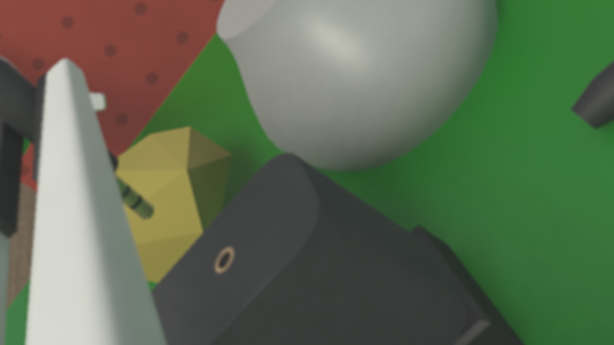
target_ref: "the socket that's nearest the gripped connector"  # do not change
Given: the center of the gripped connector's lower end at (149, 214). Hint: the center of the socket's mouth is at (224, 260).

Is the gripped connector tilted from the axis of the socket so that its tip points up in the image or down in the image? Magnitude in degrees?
down, 7.0°
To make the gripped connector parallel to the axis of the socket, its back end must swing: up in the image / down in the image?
down
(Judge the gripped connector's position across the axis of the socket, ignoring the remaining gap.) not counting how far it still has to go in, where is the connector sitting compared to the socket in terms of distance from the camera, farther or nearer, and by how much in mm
farther, 3.2 mm
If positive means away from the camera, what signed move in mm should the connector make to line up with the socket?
-3.2 mm
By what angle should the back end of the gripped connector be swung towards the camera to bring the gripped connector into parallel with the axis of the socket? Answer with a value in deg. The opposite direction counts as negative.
-9.7
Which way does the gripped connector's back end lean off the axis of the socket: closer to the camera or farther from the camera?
closer
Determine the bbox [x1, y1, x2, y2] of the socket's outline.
[218, 251, 230, 268]
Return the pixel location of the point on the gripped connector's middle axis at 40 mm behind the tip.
(8, 93)
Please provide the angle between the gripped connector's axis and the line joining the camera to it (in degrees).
59.8°
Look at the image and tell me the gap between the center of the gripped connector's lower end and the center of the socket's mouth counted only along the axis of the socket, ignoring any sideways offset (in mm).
17.6 mm
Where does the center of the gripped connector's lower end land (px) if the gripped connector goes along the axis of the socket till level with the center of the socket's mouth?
(217, 257)
